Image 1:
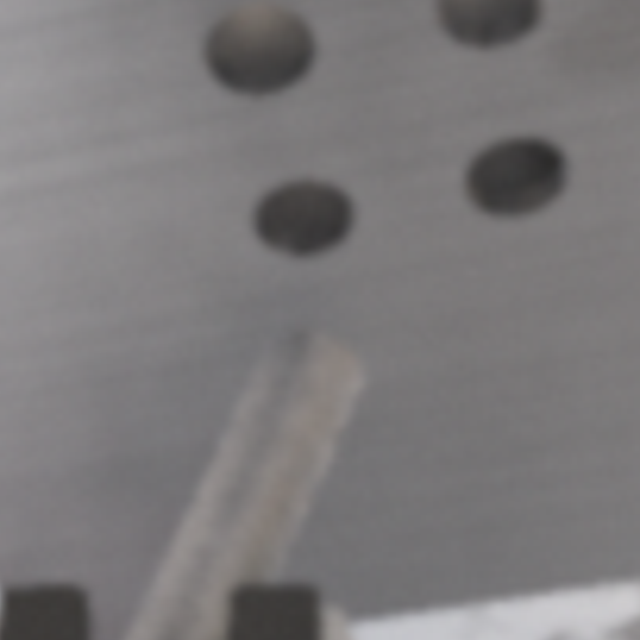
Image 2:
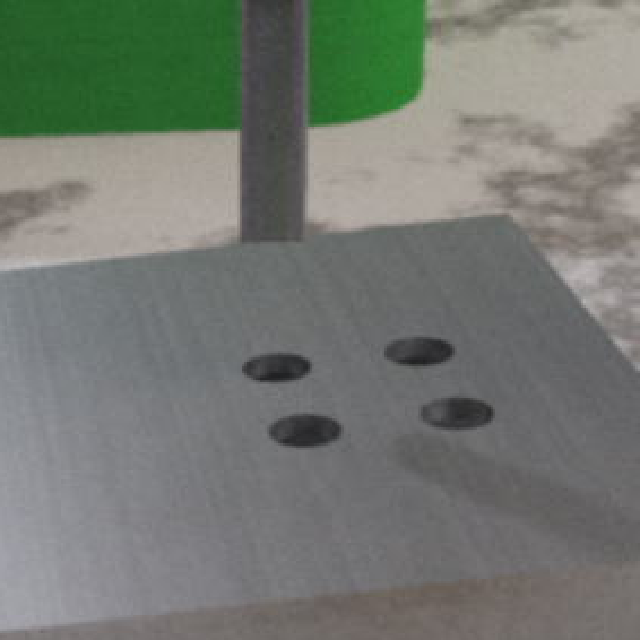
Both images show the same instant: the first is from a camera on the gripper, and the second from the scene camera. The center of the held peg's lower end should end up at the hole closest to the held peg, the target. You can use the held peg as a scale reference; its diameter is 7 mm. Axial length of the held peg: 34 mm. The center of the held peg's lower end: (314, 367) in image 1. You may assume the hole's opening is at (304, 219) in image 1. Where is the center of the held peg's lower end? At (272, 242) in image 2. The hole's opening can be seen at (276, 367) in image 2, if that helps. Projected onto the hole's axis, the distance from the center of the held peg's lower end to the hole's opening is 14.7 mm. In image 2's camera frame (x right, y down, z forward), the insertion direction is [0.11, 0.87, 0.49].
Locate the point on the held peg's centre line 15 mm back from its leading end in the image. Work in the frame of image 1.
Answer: (241, 526)
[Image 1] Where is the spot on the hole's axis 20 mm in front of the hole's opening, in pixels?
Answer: (318, 424)
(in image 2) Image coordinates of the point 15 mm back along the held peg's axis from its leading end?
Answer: (273, 97)
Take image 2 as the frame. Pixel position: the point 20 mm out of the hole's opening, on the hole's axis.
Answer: (272, 194)
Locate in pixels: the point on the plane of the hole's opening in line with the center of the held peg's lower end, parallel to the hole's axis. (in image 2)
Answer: (276, 367)
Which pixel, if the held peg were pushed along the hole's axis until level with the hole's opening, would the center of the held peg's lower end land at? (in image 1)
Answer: (304, 219)
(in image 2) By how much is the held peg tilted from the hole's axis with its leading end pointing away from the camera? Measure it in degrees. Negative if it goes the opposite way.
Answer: -21
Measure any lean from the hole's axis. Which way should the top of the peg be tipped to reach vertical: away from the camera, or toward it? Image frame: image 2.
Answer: toward
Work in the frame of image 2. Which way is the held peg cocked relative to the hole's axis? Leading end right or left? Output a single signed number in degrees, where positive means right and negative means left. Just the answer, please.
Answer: -2
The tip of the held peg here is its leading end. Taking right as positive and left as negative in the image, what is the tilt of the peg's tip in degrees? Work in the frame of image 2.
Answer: -2°
